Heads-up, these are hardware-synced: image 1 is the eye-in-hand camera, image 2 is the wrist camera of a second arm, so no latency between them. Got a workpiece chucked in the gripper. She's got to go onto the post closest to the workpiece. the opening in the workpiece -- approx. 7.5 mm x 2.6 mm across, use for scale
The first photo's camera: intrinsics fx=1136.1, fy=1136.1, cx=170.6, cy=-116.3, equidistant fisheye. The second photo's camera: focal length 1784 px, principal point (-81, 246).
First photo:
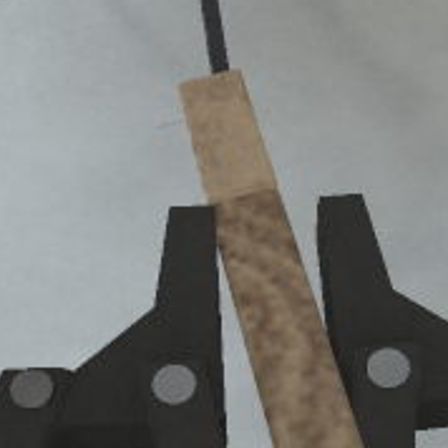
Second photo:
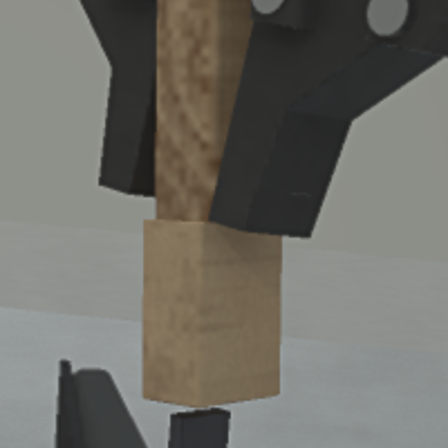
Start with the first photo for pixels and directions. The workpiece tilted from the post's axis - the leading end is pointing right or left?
left

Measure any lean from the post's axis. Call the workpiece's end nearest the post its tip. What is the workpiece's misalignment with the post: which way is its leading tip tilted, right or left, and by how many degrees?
Left, 6.3 degrees

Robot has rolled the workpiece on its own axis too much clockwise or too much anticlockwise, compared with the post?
anticlockwise

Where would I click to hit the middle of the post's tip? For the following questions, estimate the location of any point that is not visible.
(223, 95)

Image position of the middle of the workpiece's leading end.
(214, 107)

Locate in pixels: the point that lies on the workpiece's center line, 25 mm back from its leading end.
(260, 258)

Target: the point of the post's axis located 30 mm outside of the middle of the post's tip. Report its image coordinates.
(251, 281)

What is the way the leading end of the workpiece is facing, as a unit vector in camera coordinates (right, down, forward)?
[-0.19, -0.58, 0.79]

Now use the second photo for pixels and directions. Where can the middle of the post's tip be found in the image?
(200, 413)

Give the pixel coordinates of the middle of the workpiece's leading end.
(211, 397)

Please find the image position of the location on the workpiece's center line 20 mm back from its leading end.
(213, 210)

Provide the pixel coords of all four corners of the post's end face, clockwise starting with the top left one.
(169, 413), (218, 407), (232, 412), (183, 419)

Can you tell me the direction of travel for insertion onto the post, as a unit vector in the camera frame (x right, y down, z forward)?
[-0.06, 0.98, 0.17]

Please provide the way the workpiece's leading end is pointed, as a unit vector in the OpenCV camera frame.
[0.00, 1.00, 0.08]

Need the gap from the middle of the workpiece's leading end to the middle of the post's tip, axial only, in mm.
2.1

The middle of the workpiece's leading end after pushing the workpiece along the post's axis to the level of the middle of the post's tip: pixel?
(209, 416)

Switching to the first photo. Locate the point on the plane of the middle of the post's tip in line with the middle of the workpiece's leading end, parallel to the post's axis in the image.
(213, 95)
